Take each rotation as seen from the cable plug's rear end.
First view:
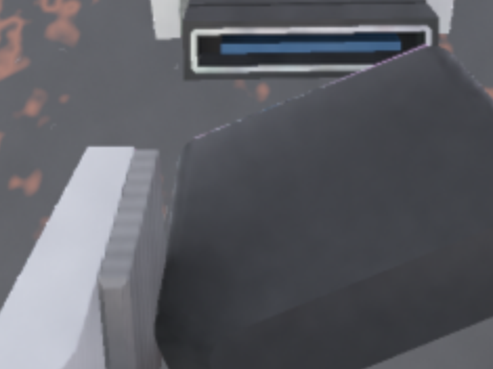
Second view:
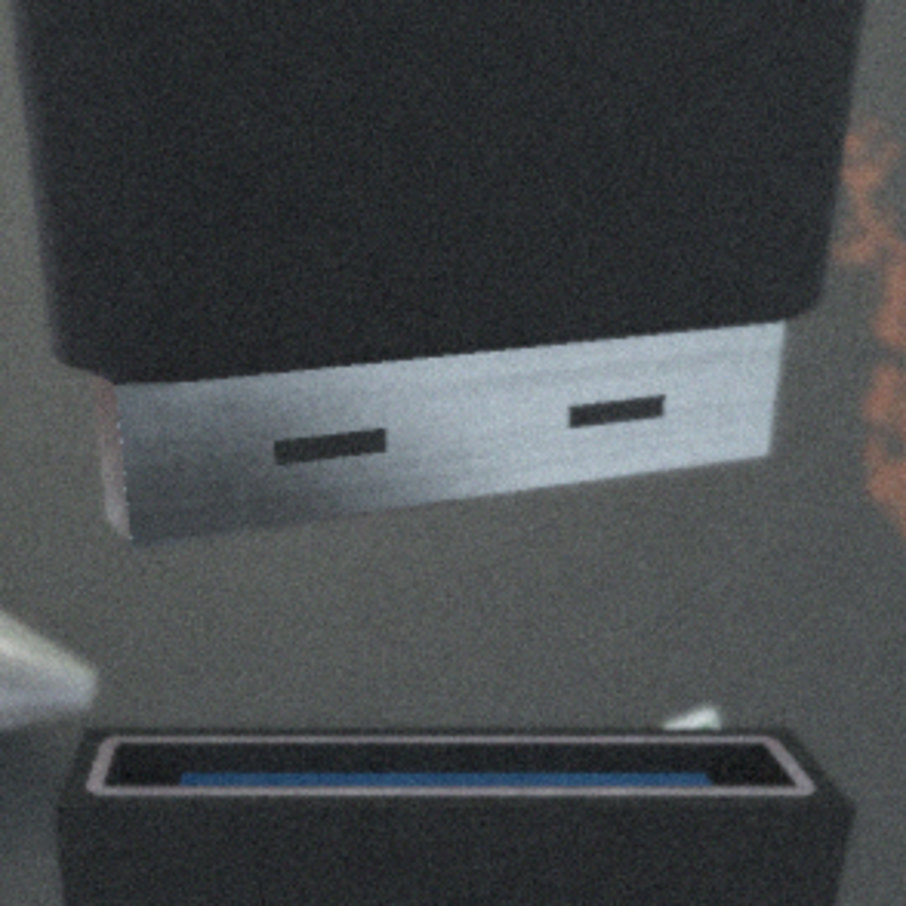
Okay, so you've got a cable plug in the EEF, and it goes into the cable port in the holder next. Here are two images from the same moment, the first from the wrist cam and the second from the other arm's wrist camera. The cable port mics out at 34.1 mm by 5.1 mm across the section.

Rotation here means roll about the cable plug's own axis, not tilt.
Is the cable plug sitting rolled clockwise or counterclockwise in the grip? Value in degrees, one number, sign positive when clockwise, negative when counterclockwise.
-21
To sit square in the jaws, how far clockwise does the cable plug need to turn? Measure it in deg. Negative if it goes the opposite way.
21
